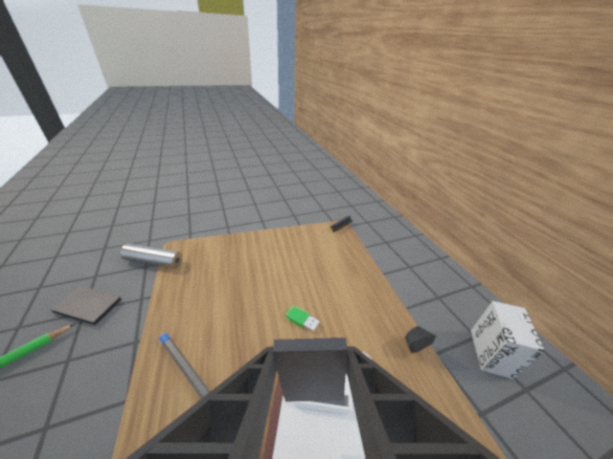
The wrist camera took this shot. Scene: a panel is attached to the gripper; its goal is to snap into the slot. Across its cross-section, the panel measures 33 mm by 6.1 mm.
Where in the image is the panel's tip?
(314, 395)

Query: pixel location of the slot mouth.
(323, 397)

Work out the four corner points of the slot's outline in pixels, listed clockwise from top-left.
(298, 388), (349, 395), (349, 407), (296, 399)

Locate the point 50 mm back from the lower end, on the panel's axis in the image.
(309, 348)

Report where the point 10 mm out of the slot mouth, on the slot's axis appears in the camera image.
(324, 390)

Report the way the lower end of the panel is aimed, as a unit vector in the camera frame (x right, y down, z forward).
[0.06, 0.80, 0.59]

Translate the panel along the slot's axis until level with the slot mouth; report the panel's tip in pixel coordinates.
(311, 412)

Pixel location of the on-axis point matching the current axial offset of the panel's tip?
(326, 379)

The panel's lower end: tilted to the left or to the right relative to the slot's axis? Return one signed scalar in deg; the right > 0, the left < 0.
6

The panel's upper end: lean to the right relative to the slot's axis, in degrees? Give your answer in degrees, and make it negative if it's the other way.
-6

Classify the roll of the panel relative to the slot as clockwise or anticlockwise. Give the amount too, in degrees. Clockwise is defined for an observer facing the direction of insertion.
Anticlockwise, 6°

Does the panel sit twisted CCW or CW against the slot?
It sits twisted 6° CCW.

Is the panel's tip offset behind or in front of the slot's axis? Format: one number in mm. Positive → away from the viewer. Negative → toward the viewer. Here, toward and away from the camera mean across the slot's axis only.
-10.3
